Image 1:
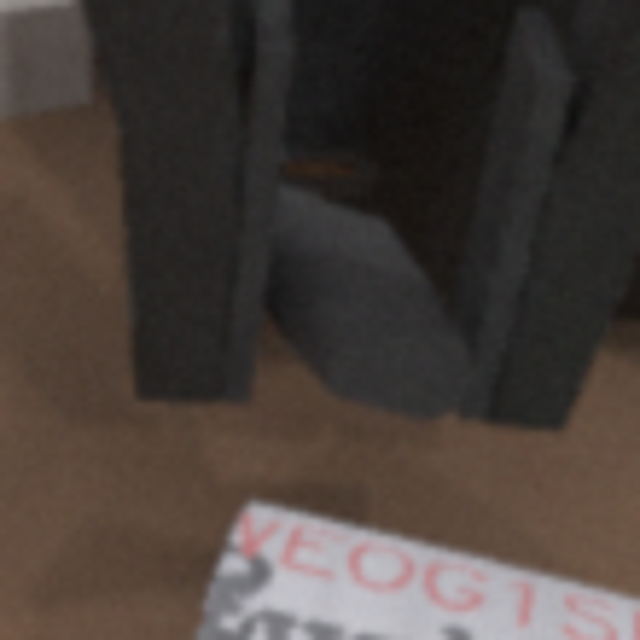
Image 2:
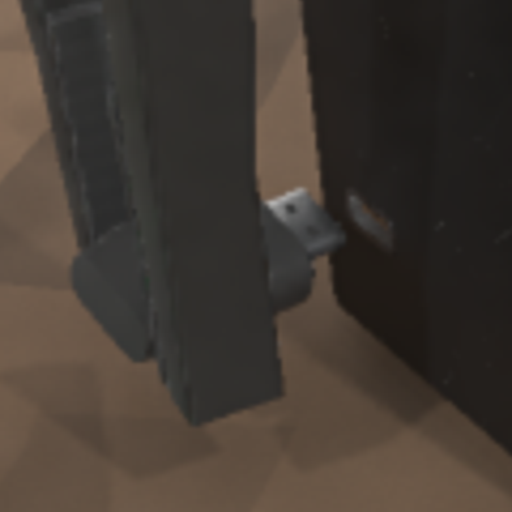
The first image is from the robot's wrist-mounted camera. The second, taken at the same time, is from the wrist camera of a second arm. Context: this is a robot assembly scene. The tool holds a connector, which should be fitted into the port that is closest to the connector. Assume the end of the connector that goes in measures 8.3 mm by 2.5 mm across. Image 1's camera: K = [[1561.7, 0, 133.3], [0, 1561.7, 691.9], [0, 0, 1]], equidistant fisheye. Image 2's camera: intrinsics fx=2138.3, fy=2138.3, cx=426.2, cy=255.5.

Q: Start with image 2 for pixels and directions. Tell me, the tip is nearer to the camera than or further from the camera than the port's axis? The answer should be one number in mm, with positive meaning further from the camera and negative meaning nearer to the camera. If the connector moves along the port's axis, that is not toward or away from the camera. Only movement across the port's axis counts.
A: 3.4
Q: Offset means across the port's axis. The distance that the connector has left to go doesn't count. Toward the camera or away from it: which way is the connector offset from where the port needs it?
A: Away
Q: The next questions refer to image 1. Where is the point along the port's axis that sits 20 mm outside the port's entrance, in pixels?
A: (355, 308)
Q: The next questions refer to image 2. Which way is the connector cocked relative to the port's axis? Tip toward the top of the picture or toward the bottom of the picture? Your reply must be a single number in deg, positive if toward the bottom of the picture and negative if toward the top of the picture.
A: -3
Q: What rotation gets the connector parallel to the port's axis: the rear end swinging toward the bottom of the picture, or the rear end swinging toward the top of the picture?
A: Up
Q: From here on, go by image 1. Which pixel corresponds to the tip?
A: (283, 196)
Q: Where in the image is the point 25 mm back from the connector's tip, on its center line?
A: (389, 359)
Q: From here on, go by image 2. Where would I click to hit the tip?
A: (323, 217)
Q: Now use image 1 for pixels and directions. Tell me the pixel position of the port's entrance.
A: (321, 174)
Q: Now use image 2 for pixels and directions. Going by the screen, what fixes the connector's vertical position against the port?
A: Bring it lower
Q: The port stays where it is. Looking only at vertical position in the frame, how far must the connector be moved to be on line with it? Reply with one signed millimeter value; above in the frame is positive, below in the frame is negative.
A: -1.9 mm
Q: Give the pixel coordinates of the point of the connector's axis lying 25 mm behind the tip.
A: (127, 300)
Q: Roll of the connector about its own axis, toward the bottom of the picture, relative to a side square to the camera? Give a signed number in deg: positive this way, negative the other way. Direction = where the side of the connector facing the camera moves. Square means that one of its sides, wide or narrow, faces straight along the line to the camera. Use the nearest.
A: -33
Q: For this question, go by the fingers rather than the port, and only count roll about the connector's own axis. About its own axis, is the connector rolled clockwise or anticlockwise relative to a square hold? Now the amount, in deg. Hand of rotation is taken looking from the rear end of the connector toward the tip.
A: Clockwise, 23°
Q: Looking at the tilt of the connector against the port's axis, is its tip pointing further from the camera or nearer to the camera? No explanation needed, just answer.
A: Further
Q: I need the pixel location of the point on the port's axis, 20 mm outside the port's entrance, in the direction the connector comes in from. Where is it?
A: (196, 280)
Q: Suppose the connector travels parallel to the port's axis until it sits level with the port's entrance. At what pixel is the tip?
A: (352, 207)
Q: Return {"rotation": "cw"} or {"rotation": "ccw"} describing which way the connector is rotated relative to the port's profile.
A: {"rotation": "cw"}
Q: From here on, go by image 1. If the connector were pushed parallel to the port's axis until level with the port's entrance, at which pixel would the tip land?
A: (278, 174)
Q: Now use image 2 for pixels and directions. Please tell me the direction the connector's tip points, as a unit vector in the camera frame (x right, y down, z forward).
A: [0.74, -0.33, 0.59]
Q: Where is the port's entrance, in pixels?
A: (370, 220)
